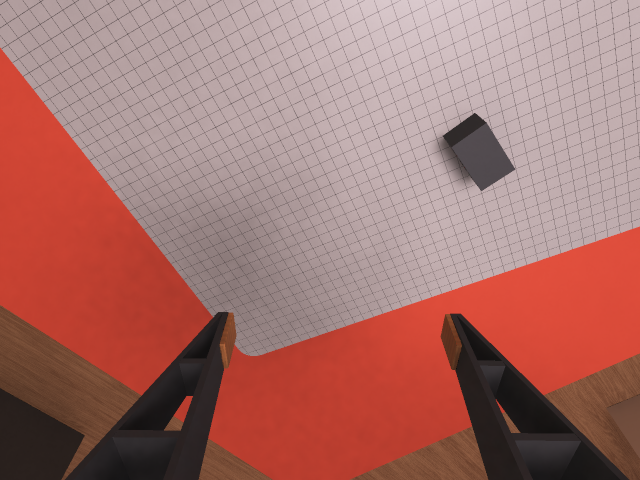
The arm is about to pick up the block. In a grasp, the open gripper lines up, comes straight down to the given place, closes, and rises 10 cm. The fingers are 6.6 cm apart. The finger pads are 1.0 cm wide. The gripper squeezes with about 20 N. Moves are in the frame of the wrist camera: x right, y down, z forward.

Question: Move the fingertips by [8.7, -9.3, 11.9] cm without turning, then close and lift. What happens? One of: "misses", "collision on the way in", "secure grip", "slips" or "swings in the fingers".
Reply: slips

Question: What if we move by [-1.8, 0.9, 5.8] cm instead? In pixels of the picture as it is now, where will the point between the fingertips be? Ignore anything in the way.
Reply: [293, 318]

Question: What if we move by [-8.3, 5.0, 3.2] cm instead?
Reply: [126, 434]

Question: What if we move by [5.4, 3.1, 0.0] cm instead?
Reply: [507, 421]

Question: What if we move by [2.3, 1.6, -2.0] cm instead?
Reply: [425, 398]

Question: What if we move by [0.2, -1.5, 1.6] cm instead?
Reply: [341, 272]

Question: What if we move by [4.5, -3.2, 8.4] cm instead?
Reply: [417, 230]

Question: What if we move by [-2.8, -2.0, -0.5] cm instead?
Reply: [249, 263]

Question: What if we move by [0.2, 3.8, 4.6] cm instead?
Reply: [337, 390]
